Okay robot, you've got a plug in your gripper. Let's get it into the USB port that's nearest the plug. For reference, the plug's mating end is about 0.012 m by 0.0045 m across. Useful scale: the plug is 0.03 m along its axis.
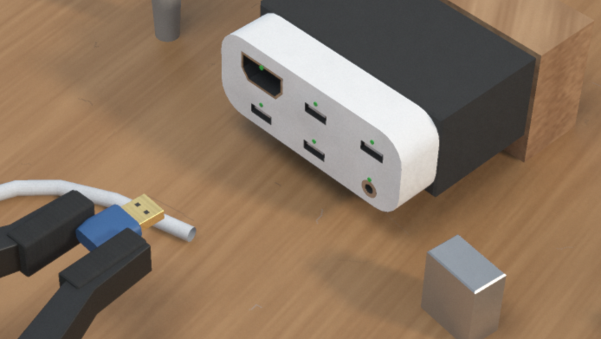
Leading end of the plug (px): [154, 205]
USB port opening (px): [315, 113]
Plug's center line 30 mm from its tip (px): [88, 243]
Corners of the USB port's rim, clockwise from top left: [304, 101], [326, 116], [326, 125], [304, 111]
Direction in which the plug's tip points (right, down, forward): [0.71, -0.44, 0.55]
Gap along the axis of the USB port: 84.4 mm
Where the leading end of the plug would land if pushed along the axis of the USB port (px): [315, 106]
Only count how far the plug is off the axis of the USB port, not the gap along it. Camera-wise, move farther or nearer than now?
Farther
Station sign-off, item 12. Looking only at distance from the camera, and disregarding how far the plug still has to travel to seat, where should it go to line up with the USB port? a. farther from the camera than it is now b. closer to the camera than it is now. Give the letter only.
a
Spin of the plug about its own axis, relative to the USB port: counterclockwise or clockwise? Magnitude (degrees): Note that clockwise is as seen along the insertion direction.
0.0°
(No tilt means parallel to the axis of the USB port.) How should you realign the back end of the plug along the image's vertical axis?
Tilt it down
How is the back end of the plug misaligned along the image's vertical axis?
Tilted up
